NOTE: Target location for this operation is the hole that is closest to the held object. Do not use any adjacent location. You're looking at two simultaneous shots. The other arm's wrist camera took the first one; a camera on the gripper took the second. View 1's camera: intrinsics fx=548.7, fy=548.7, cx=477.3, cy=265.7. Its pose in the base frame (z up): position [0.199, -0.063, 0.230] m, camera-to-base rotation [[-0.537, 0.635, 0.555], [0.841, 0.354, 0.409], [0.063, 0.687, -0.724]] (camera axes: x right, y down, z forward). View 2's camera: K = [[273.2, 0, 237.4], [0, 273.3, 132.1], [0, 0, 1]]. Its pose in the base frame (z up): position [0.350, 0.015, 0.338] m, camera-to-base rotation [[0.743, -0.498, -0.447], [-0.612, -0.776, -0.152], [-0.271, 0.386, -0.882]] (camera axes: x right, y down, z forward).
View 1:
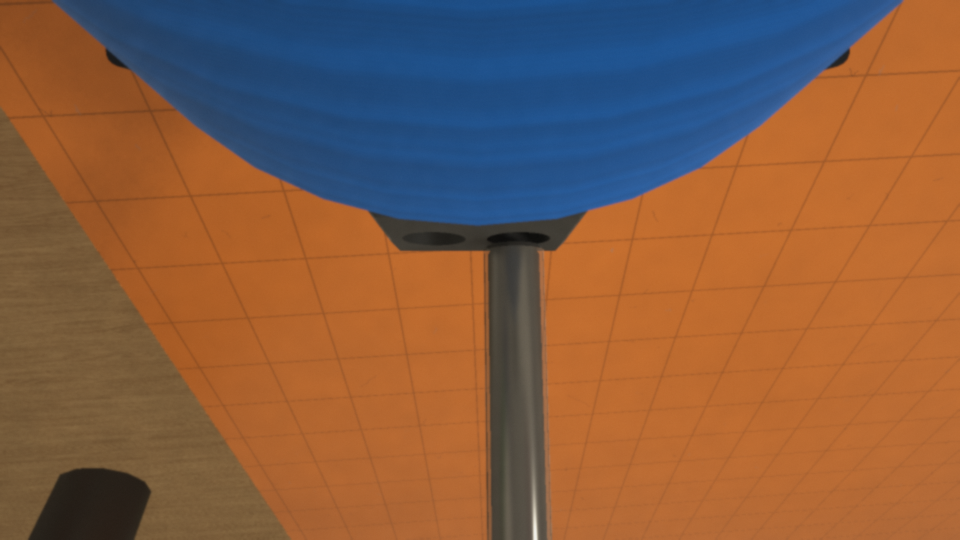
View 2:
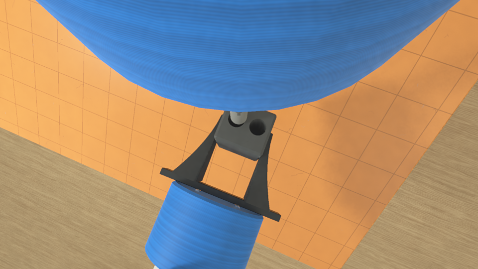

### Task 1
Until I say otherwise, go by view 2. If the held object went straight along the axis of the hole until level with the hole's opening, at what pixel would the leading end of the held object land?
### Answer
[238, 116]
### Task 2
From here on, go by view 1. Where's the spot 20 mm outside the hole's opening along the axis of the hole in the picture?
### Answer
[519, 332]
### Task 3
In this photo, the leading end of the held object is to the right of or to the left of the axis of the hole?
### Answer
Left
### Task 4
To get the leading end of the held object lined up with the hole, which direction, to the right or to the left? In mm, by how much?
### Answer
1.1 mm right
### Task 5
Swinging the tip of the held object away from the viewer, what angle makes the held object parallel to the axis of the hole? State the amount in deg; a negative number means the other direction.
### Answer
0
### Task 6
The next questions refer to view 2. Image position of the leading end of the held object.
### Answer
[238, 116]
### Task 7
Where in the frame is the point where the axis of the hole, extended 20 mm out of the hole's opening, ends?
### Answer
[236, 112]
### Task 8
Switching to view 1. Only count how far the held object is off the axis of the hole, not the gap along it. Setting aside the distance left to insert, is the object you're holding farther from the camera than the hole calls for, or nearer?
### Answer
Farther
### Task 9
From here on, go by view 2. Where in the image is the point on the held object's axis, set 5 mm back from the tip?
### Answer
[238, 114]
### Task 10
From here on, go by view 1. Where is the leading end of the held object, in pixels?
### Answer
[513, 246]
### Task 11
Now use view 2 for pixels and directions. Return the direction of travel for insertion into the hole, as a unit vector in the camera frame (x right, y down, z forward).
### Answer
[-0.01, 0.18, 0.98]
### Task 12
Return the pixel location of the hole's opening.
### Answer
[236, 118]
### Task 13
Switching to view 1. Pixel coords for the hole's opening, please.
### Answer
[518, 239]
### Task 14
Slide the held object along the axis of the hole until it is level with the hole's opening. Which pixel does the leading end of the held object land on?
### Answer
[513, 241]
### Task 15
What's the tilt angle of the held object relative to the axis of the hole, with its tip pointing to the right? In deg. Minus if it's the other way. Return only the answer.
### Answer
-1
